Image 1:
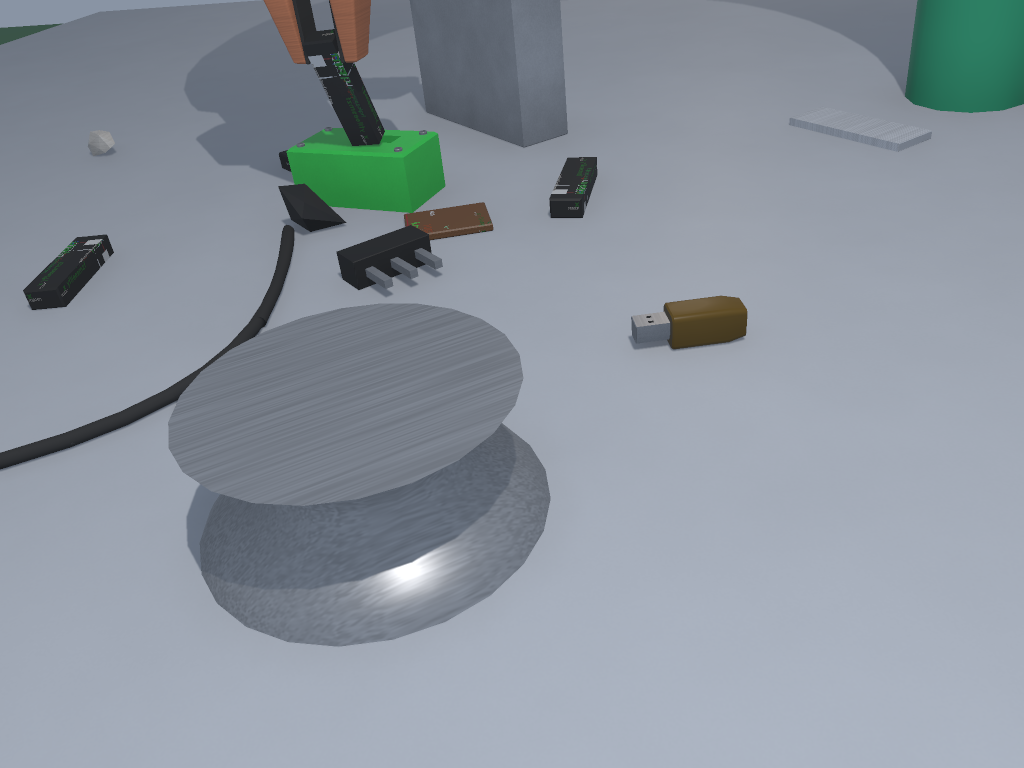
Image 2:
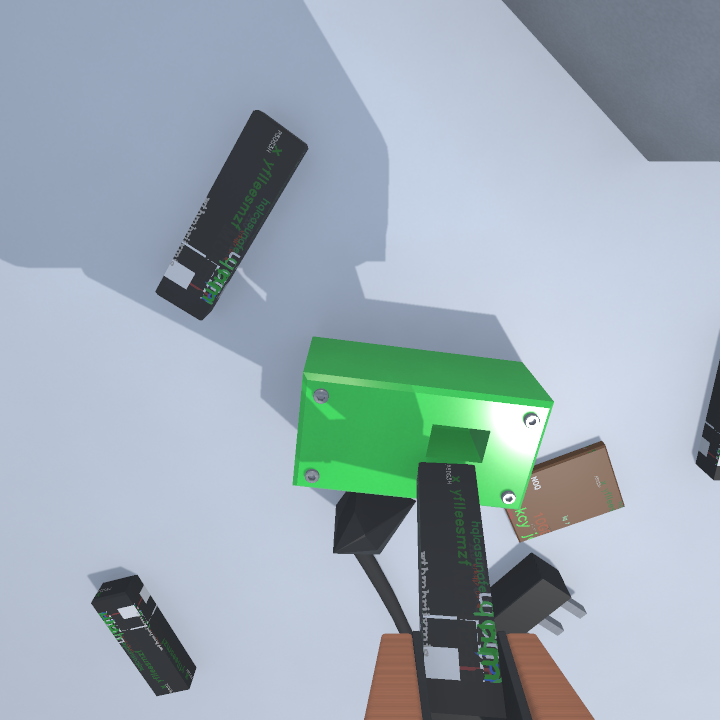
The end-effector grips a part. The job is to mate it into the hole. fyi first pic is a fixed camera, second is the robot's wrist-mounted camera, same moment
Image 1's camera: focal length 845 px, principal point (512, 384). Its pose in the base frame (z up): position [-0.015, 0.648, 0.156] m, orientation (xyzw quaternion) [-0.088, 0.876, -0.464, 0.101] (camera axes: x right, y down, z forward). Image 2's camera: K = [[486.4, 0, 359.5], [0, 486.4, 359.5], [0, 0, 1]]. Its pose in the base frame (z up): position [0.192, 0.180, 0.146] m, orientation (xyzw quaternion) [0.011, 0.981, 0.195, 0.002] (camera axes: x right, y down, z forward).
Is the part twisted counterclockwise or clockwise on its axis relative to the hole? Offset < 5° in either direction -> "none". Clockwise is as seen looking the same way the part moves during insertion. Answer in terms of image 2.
Counterclockwise
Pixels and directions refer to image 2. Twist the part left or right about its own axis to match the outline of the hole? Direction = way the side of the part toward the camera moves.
Right
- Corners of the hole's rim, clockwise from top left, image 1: (363, 141), (374, 135), (401, 136), (390, 142)
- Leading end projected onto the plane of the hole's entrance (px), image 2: (443, 467)
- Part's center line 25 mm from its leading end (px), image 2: (450, 558)
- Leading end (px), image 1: (369, 139)
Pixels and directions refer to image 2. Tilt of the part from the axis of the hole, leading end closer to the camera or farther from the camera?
Closer
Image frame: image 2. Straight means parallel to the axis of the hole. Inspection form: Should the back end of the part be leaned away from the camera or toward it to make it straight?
The back end should be leaned 19° toward the camera.
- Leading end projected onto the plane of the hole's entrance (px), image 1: (370, 143)
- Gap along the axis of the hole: 2.0 mm
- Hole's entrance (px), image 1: (382, 138)
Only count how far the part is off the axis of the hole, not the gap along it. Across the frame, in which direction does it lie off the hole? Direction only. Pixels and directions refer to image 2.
left
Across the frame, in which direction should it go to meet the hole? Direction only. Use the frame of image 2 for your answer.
right
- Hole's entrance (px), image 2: (457, 444)
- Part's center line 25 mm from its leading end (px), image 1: (349, 97)
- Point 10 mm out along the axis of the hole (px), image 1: (378, 119)
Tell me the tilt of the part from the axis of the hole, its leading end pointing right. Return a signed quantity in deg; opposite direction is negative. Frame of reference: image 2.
10
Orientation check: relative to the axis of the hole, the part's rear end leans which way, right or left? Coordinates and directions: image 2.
Left
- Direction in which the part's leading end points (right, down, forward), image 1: [0.25, 0.58, 0.78]
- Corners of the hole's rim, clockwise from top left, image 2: (432, 424), (490, 430), (482, 463), (425, 456)
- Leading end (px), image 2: (444, 471)
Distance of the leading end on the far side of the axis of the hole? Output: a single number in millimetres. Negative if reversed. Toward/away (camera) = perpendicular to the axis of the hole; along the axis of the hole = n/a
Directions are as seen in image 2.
6.2
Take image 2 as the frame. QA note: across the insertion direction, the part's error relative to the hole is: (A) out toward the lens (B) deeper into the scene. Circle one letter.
B
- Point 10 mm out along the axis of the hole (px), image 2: (464, 464)
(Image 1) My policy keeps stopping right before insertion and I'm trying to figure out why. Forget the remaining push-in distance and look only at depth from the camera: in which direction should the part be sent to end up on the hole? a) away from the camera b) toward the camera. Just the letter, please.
a
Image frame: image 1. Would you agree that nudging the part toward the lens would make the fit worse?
Yes
